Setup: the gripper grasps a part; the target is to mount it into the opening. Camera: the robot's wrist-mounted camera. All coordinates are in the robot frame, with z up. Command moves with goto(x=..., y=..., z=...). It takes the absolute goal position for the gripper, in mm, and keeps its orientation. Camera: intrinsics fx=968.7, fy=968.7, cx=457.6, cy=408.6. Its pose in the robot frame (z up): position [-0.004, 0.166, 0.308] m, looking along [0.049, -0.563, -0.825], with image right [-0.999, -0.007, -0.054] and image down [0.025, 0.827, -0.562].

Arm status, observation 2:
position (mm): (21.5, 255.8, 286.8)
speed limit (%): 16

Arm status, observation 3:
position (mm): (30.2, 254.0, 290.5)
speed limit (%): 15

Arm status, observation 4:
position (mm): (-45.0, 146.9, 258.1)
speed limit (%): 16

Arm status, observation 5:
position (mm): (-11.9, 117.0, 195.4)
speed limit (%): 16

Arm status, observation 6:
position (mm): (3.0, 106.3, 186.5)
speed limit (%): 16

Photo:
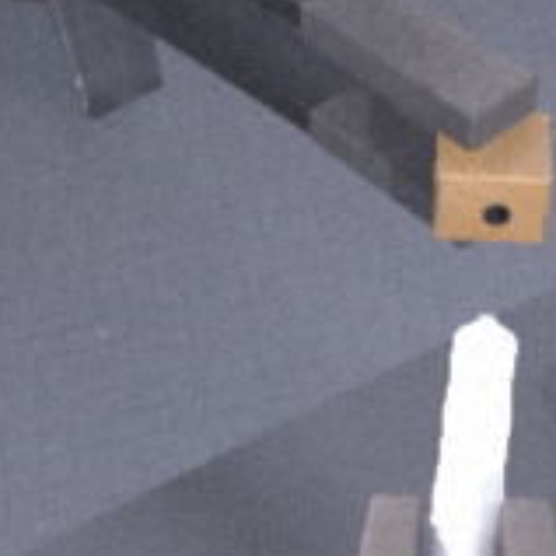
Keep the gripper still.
goto(x=3.0, y=106.3, z=186.5)
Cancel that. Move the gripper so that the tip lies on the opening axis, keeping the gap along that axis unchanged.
goto(x=1.1, y=106.0, z=196.9)
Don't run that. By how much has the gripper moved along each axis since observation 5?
(14.9, -10.7, -8.9)
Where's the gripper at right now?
(3.0, 106.3, 186.5)
